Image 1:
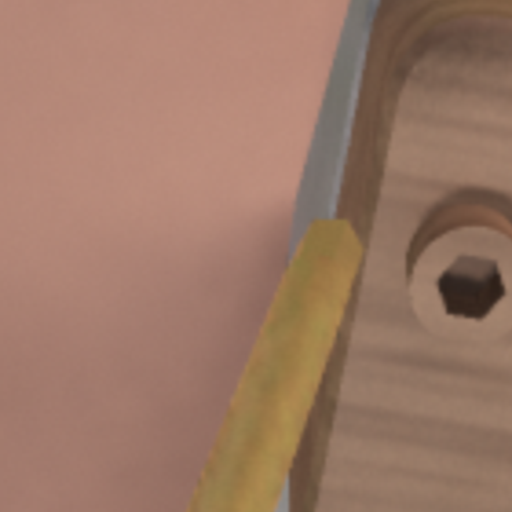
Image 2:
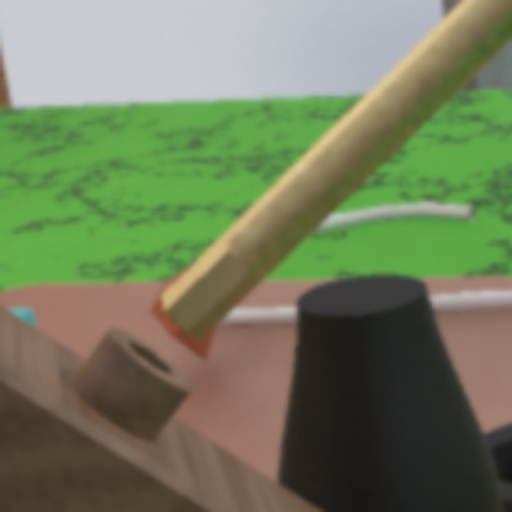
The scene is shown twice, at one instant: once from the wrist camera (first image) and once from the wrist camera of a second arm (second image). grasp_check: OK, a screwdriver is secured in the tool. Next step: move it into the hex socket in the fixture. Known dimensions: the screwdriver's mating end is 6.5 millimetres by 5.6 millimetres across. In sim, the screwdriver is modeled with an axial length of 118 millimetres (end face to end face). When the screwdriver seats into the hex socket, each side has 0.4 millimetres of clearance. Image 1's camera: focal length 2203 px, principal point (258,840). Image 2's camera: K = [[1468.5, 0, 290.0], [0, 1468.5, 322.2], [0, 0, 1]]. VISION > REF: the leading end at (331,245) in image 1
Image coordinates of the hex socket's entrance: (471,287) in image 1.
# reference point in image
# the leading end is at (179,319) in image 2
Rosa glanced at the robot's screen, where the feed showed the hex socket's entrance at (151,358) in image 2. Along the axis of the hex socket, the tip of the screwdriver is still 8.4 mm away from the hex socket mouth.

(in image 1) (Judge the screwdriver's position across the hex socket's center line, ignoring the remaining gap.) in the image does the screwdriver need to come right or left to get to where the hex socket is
right

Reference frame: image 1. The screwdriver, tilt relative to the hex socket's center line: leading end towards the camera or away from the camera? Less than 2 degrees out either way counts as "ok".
Towards

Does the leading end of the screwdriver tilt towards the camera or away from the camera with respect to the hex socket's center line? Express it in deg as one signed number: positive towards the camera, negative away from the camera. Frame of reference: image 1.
3

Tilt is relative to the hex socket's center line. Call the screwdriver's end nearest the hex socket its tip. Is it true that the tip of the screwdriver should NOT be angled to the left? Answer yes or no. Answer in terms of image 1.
no

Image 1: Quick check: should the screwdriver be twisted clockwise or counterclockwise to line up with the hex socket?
clockwise

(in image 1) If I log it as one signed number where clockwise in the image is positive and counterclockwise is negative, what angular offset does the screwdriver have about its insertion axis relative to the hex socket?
-10°

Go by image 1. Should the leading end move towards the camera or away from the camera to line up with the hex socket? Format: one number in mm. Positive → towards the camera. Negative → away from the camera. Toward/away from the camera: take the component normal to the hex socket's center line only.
-9.7

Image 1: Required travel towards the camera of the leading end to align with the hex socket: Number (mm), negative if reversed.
-9.7
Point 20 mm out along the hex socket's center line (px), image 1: (488,355)
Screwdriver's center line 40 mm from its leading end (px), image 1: (260,433)
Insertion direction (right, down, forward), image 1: [0.00, -0.53, 0.85]
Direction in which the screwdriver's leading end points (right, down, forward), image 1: [0.17, -0.60, 0.78]
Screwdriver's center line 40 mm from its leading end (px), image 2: (449,57)
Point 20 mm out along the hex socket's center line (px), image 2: (250,224)
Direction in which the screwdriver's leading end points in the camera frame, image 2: [-0.71, 0.67, 0.22]
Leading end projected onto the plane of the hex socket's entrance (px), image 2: (134,381)
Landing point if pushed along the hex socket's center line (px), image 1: (329,220)

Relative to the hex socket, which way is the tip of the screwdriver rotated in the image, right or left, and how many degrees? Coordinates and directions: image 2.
Left, 9 degrees

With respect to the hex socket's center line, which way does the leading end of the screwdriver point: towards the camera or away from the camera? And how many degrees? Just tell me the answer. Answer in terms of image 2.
Away, 7 degrees

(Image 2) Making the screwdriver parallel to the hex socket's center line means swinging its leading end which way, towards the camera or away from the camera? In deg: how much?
Towards, 7 degrees
